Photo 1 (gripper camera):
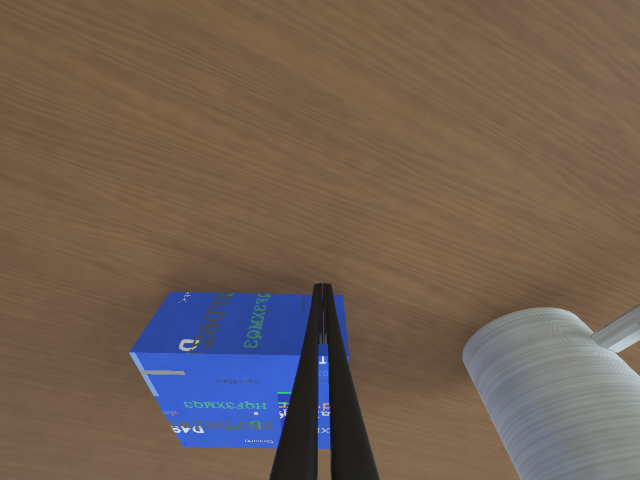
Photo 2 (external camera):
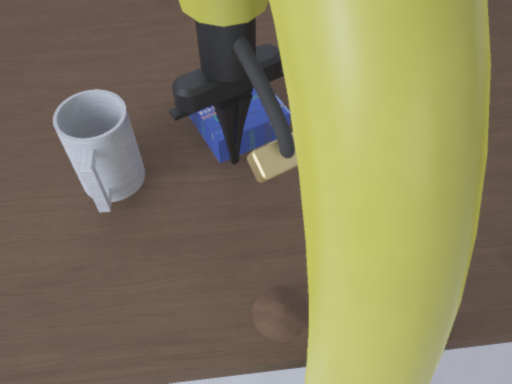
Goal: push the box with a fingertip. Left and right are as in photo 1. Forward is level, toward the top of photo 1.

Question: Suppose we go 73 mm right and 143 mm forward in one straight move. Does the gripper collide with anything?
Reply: No.
